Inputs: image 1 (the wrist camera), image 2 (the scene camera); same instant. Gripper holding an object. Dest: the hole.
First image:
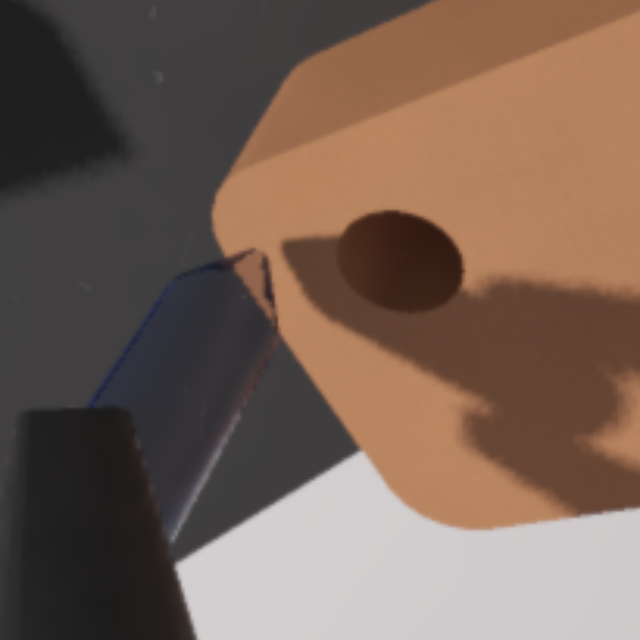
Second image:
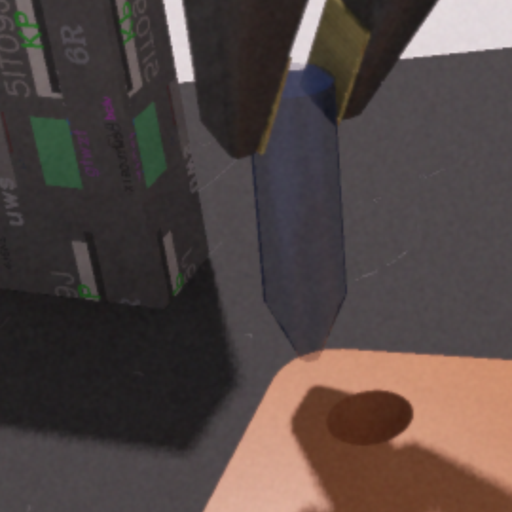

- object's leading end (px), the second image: (309, 356)
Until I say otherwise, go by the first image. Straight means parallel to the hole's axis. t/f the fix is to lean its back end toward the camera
false
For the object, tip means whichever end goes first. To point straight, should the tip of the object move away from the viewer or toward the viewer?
toward
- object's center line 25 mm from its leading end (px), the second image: (300, 230)
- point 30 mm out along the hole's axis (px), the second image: (351, 269)
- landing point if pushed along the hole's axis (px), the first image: (269, 235)
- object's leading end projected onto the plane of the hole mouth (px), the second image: (313, 379)
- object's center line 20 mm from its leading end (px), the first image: (195, 361)
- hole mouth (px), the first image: (399, 263)
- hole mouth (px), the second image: (370, 417)
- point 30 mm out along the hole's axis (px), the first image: (323, 440)
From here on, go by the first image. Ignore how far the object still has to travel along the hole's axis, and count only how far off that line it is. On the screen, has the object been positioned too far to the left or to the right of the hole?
It has been positioned too far to the left.
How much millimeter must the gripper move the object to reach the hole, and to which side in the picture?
15.0 mm to the right
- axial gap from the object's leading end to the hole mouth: 5.1 mm
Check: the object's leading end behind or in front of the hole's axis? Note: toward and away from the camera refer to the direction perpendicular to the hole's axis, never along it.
behind
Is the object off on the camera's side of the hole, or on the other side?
the other side
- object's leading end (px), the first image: (255, 260)
